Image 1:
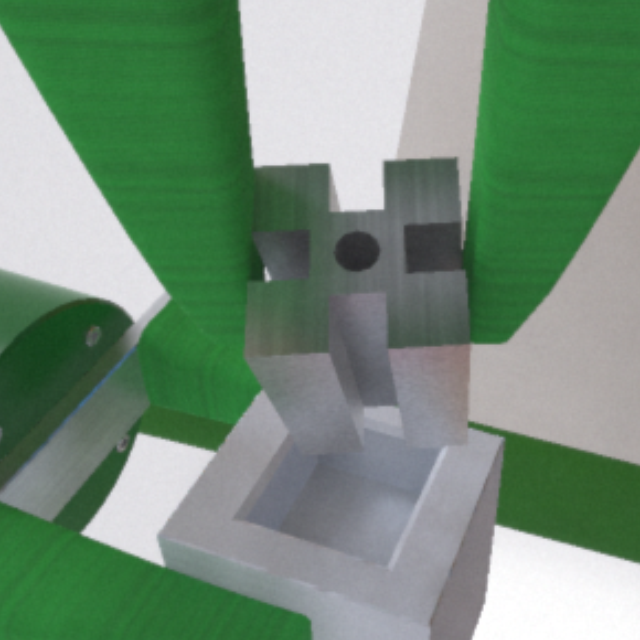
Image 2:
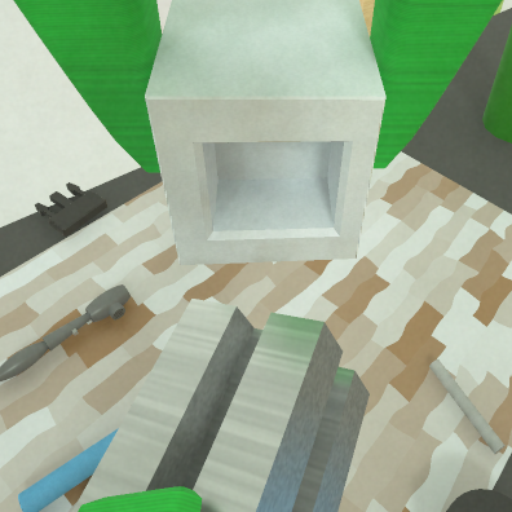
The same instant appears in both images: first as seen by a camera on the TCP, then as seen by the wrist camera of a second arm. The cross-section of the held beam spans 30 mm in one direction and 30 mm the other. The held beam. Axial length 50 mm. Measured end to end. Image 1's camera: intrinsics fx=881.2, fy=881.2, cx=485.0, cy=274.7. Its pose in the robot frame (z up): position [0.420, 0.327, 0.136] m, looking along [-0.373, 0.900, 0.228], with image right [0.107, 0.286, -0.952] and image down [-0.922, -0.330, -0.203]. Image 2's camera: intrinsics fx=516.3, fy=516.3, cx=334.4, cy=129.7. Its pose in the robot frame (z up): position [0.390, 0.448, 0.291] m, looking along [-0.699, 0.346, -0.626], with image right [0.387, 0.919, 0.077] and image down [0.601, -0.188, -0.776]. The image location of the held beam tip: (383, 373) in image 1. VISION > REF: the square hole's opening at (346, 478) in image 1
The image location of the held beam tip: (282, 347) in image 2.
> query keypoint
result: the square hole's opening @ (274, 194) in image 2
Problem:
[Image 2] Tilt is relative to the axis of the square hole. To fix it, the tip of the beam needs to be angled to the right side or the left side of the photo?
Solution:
It needs to be angled to the left side.

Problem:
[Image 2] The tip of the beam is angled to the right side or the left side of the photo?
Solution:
It is angled to the right side.

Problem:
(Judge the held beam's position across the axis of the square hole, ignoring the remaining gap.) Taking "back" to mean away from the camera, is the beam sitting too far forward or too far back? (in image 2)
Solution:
too far back

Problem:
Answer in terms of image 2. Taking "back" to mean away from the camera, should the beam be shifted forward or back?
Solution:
forward

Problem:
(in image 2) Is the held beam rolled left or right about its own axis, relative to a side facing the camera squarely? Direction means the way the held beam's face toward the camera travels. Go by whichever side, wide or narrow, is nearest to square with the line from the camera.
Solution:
Left
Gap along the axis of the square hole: 34.2 mm
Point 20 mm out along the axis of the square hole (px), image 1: (343, 416)
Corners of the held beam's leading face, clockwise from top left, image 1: (305, 305), (457, 297), (467, 444), (303, 455)
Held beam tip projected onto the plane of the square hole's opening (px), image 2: (279, 216)
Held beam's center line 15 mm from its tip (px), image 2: (251, 424)
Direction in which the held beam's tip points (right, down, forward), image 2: [0.32, -0.68, 0.66]
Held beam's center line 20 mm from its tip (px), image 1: (375, 332)

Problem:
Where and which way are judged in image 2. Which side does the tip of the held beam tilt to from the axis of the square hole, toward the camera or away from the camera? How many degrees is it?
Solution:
6 degrees toward

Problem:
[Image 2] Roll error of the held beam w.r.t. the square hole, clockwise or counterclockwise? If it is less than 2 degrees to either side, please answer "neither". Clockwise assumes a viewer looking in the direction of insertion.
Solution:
Counterclockwise
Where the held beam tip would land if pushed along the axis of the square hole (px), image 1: (385, 485)

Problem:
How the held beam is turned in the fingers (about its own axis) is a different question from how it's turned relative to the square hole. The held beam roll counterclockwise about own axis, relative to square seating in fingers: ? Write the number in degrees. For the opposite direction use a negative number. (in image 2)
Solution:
1
